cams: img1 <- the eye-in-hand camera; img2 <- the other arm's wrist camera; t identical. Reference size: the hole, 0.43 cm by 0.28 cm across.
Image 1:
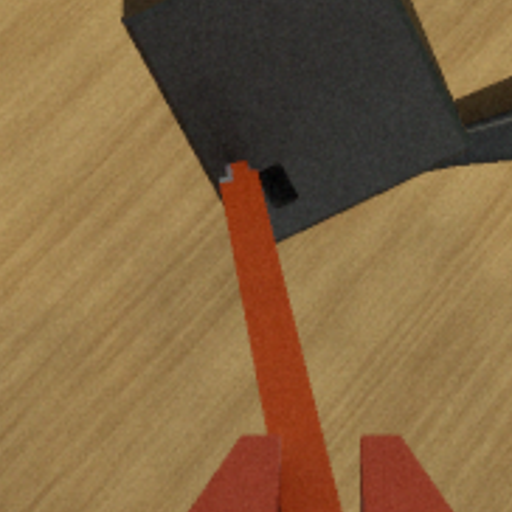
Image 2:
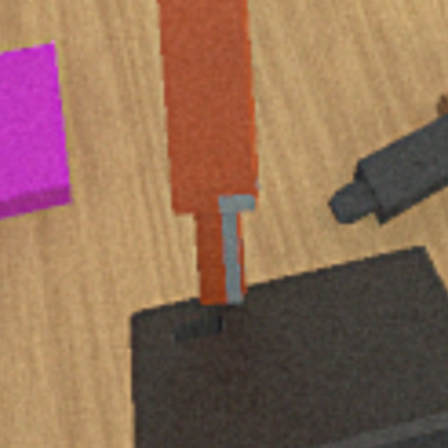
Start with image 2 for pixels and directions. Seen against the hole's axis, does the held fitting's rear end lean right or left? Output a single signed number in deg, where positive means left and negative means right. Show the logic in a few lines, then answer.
Tip at [223, 295]
20 mm back along its center line: [208, 73]
If it were straight, that would be at [197, 70]
The difference has a component of 10.6 px right
At about 11.85 px/mm, that's 10.6 / 11.85 = 0.9 mm
Its rear end leans asin(0.9 / 20) = 3° that way, so its tip points left
=> -3
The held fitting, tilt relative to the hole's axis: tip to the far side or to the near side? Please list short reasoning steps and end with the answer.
Tip at [223, 295]
20 mm back along its center line: [208, 73]
If it were straight, that would be at [197, 70]
The difference has a component of 4.0 px to the near side
At about 4.18 px/mm, that's 4.0 / 4.18 = 1.0 mm
Its rear end leans asin(1.0 / 20) = 3° that way, so its tip points to the far side
=> Far side
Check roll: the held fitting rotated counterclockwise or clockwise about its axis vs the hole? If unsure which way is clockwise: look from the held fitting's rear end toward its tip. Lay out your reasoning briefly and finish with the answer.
Across its tip, its midline runs from [201, 296] to [245, 294]
Matched to the hole, that would run from [201, 300] to [245, 291]
So it's rolled about 14° clockwise
=> Clockwise
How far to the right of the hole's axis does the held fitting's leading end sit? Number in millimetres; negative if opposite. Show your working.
Tip at [223, 295], hole at [197, 329]
Gap along the axis ≈ 0.7 mm
Pushed straight in, it lands at [224, 304]
Its miss has a component of 29.4 px right
Scale that way ≈ 11.96 px/mm
Offset = 29.4 / 11.96 = 2.5 mm
=> 2.5
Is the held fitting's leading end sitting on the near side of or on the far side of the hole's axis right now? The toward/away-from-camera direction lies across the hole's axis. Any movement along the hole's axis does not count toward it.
Far side
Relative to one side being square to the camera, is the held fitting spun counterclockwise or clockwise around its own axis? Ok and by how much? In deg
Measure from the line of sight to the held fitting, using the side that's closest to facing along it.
Can't tell exactly from this view: somewhere between 18 degrees clockwise and 15 degrees counterclockwise. A closer look or another angle would help.
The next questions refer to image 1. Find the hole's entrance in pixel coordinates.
[277, 186]
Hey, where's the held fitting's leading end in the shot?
[240, 180]
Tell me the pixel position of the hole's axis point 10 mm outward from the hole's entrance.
[284, 226]
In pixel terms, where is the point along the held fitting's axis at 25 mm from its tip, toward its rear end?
[260, 271]
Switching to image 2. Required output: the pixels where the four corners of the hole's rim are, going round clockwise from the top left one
[170, 326], [221, 314], [224, 332], [172, 344]
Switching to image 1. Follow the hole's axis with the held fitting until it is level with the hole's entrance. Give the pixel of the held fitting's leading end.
[239, 177]
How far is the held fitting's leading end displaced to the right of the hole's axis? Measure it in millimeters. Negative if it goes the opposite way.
-3.5
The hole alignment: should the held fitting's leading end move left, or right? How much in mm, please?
3.5 mm right
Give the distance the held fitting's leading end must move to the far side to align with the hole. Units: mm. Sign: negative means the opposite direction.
1.5
